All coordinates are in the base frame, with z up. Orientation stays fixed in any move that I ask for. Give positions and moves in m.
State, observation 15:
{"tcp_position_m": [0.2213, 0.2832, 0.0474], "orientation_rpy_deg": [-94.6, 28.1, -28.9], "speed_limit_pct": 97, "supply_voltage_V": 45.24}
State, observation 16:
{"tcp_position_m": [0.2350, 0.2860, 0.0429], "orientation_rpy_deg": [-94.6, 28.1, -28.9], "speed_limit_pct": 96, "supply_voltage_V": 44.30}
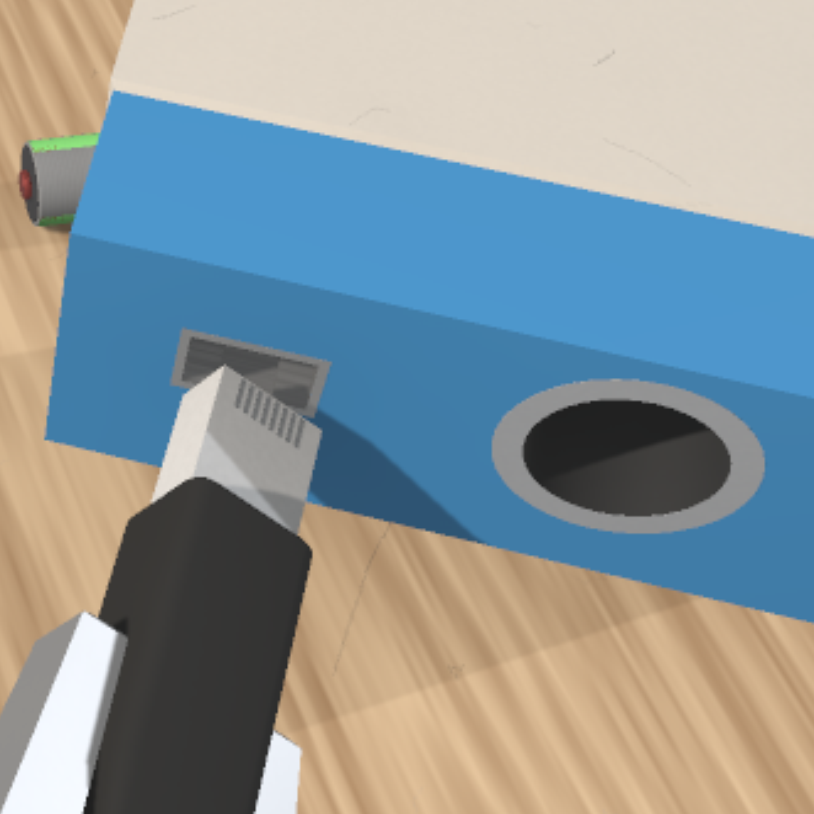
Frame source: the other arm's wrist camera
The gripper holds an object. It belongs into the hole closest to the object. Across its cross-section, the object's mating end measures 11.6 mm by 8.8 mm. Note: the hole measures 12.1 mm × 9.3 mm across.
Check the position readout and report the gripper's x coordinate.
0.2350
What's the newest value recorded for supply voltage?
44.30 V
